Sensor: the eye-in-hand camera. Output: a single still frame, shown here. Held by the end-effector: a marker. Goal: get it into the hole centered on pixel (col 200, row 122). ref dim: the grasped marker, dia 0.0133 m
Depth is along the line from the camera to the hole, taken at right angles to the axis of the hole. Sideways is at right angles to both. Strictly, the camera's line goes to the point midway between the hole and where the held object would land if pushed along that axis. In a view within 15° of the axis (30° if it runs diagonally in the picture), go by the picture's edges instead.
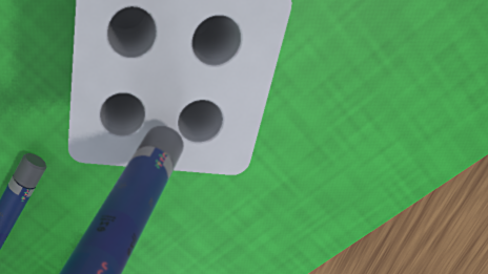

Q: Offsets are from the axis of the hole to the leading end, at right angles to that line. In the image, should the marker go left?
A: No
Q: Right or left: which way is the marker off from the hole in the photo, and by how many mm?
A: Left, 13 mm
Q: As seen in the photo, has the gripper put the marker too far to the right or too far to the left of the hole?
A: It has put it too far to the left.
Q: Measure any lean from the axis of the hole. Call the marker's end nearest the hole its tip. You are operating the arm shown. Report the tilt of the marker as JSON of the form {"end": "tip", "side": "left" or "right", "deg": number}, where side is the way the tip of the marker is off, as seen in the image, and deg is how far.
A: {"end": "tip", "side": "right", "deg": 24}
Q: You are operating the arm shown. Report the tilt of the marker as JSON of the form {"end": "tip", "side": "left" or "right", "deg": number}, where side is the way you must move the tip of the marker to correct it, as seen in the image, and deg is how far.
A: {"end": "tip", "side": "left", "deg": 24}
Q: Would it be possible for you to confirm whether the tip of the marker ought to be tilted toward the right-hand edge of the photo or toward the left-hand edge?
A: It ought to be tilted toward the left-hand edge.
